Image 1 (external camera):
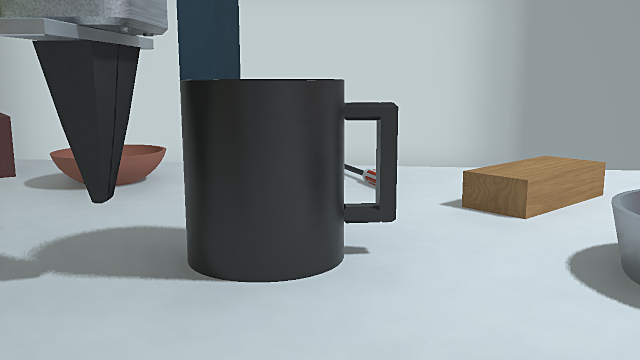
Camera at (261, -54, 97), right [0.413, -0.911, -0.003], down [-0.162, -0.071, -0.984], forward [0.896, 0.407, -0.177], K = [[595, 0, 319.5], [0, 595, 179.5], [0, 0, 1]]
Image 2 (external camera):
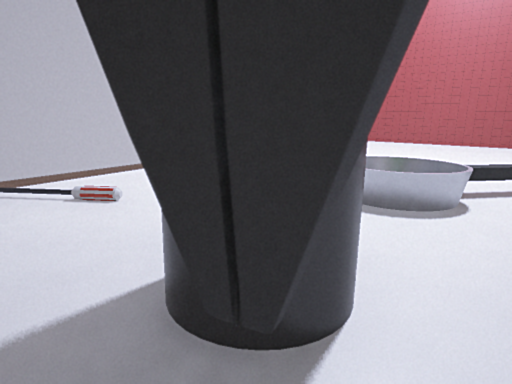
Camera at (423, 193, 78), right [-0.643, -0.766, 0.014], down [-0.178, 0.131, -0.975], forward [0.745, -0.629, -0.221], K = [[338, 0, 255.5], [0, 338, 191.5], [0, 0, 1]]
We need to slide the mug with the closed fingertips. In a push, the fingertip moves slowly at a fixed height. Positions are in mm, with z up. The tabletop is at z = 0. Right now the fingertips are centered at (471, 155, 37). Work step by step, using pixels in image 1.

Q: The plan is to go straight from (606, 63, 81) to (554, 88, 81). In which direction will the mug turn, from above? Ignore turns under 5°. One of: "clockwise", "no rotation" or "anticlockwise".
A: Center of mass: (276, 183)
Path: (378, 99) to (304, 102)
Looking along the push, its line passes 3 mm right of the center of mass.
That leaves almost no lever to turn it.
Answer: no rotation
